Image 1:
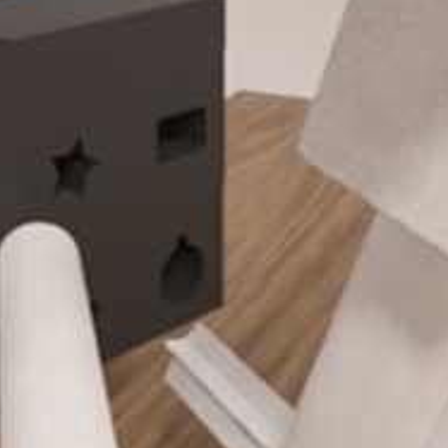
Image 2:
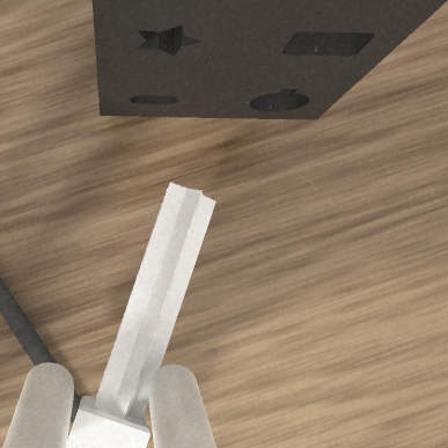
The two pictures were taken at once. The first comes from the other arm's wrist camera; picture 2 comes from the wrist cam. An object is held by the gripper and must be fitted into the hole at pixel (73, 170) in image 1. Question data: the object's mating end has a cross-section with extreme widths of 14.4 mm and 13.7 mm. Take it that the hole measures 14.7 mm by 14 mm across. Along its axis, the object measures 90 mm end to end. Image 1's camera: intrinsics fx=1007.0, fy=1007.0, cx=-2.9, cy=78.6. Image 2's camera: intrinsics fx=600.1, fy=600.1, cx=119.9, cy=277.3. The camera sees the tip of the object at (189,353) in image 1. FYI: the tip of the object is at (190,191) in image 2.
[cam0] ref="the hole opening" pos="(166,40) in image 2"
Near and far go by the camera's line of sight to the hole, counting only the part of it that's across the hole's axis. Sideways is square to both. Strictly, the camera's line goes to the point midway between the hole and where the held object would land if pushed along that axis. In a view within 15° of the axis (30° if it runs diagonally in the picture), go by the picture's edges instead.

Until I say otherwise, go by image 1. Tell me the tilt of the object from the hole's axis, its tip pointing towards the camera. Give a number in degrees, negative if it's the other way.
-15
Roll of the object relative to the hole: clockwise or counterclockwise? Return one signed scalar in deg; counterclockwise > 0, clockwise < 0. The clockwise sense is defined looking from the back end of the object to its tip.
0
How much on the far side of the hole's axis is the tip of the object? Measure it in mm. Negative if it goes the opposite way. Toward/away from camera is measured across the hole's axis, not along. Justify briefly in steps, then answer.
Image 1: tip at (189,353), hole at (73,170)
Image 2: tip at (190,191), hole at (166,40)
Let g be the gap along the axis, d the offset away from image 1's camera, and s the offset downward in image 1
s ≈ 25.1 mm
In image 1 it looks 37.3 mm out along the axis: 0.7 g + 0.72 d - 0.06 s = 37.3
In image 2 it looks 6.9 mm across the axis (right is positive): 0.76 d - 0.65 s = 6.9
Solving: g = 24.0 mm, d = 30.5 mm
Final answer: +30.5
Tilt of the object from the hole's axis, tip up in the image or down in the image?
Up
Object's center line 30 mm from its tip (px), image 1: (267,432)
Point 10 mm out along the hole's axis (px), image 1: (104,182)
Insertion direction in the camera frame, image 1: [-0.59, -0.19, 0.78]
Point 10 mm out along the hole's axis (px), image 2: (165,87)
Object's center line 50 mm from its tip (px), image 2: (130,367)
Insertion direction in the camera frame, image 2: [0.02, -1.00, 0.05]
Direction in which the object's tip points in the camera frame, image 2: [0.32, -0.95, 0.04]
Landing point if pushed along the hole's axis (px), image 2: (191,103)
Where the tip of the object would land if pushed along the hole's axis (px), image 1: (111,311)
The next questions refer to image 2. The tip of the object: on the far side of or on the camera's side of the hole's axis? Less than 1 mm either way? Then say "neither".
Far side
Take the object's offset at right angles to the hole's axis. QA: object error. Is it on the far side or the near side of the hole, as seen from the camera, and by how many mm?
Far side, 38.9 mm
